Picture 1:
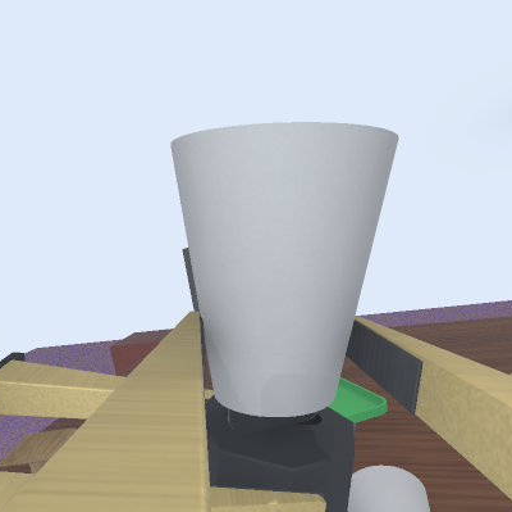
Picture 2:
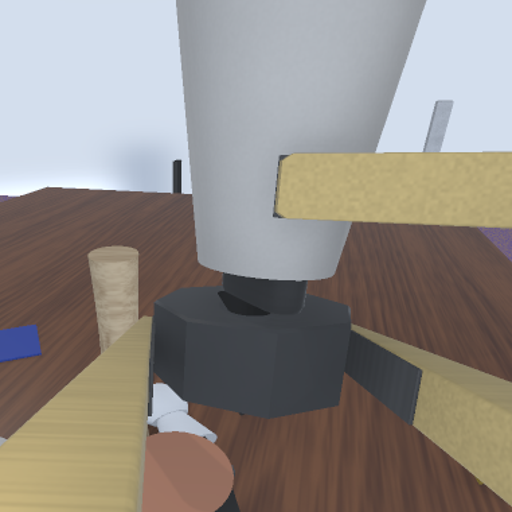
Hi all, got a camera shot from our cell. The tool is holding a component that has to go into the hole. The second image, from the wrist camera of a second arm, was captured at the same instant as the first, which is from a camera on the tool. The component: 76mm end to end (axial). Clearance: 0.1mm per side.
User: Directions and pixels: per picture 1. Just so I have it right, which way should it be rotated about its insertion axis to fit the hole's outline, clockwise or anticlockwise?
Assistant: Clockwise

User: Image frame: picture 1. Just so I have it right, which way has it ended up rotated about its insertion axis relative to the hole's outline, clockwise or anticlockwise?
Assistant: Anticlockwise

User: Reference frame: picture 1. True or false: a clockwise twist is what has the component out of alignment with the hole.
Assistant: False

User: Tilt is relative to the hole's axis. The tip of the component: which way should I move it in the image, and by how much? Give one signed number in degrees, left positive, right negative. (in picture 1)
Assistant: 2°

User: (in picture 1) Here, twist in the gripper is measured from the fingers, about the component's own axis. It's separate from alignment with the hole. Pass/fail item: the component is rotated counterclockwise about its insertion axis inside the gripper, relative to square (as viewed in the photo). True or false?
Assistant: True

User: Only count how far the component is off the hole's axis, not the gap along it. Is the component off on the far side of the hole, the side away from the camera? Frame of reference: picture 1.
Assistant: No

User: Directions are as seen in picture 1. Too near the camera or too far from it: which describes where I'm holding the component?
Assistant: Too near the camera.
